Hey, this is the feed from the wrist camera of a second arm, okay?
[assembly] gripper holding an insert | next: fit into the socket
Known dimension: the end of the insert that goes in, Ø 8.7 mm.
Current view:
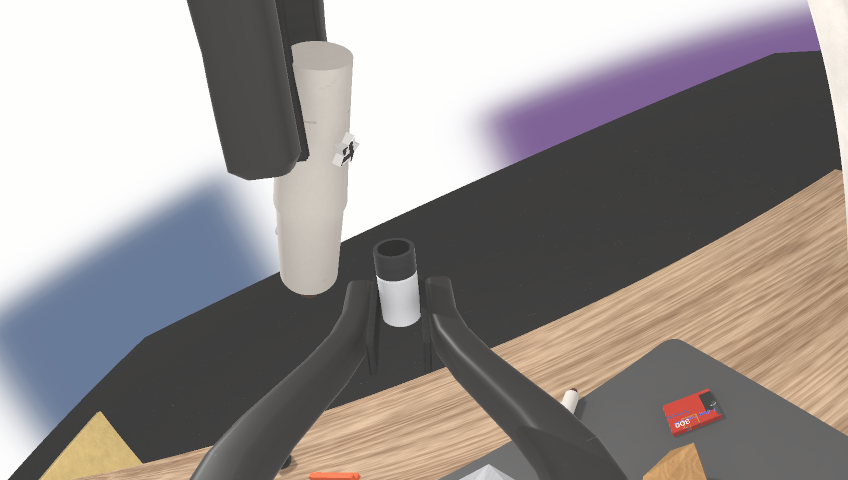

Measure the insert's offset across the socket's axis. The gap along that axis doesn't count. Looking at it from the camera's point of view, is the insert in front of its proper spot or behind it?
front
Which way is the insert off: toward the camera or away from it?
Toward the camera, 21.1 mm.
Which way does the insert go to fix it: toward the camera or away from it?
Away from the camera, 21.1 mm.
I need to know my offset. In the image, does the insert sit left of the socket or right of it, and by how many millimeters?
Left of it, 22.6 mm
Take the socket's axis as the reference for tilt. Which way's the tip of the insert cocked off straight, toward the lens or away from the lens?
Away
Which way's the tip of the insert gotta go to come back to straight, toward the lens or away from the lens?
Toward
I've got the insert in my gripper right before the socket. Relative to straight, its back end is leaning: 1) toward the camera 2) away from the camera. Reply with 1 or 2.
1
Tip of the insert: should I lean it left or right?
Right.
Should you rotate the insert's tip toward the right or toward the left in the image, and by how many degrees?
Toward the right, 10.9°
